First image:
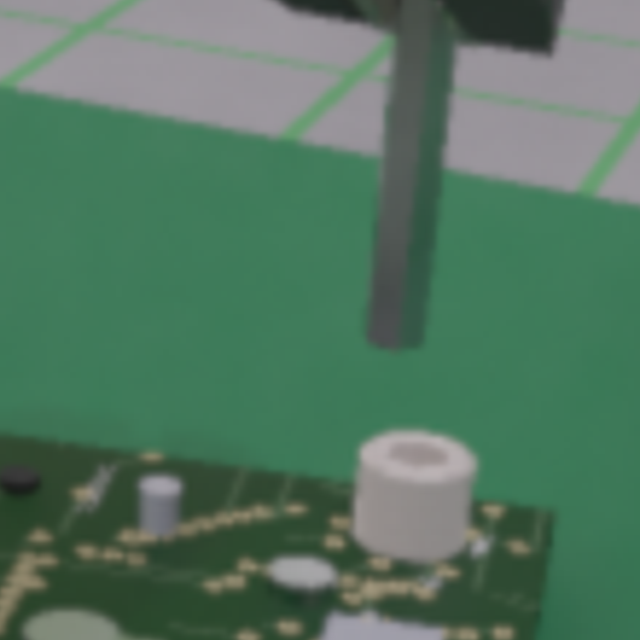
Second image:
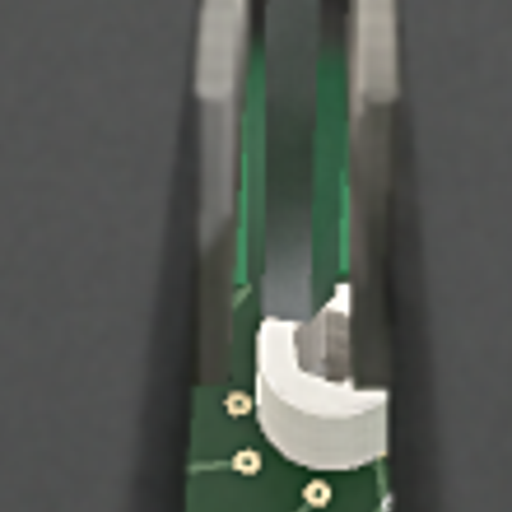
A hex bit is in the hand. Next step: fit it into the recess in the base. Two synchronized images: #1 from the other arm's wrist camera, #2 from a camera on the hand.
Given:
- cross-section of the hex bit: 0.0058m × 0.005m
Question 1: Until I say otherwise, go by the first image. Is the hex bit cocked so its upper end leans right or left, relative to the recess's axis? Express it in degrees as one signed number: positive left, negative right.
0

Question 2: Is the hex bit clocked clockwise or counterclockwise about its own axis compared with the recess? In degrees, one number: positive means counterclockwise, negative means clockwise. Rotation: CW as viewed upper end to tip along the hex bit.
13

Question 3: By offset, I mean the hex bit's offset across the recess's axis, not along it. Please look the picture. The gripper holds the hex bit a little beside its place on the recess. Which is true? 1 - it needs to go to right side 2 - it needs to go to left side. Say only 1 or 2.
1

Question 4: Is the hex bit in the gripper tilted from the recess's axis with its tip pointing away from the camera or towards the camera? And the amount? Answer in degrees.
0 degrees

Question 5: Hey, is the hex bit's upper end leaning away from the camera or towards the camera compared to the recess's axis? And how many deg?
0 degrees

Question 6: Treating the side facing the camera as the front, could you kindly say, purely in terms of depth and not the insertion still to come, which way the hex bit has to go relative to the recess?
Toward the back
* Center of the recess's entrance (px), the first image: (418, 454)
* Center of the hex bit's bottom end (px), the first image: (393, 341)
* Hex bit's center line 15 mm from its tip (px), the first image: (411, 171)
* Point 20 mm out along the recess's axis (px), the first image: (443, 237)
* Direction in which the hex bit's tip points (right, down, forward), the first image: [-0.09, 0.83, 0.54]
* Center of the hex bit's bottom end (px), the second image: (292, 290)
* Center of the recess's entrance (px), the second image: (333, 345)
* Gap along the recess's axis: 0.0109 m
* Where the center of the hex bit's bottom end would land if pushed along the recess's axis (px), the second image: (290, 374)
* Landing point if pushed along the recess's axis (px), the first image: (380, 457)
